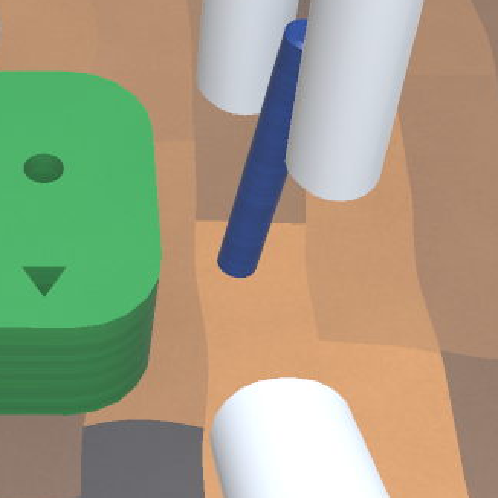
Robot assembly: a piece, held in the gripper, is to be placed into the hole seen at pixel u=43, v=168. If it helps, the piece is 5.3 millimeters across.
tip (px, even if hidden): [236, 265]
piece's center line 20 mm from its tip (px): [269, 160]
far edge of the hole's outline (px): [46, 153]
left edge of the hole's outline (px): [23, 166]
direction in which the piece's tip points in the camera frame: [-0.07, 0.63, 0.77]
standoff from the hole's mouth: 0.003 m
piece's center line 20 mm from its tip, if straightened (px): [256, 161]
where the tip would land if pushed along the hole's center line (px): [233, 280]

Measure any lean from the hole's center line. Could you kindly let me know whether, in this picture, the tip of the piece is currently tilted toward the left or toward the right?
The tip is tilted toward the left.

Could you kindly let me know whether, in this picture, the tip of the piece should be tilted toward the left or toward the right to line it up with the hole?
The tip should be tilted toward the right.

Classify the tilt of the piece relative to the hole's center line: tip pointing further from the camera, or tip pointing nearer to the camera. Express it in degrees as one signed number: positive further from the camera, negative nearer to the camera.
-1

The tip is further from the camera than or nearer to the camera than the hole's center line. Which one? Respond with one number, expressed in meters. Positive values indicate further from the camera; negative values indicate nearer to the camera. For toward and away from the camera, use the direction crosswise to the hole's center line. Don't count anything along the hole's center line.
-0.017
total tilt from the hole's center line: 4°
